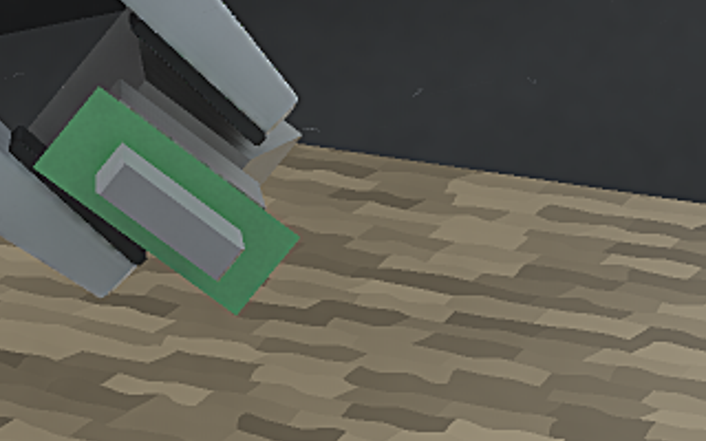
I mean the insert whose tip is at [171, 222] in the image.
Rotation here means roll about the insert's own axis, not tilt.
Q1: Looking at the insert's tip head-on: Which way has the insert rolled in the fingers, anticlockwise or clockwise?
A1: Anticlockwise
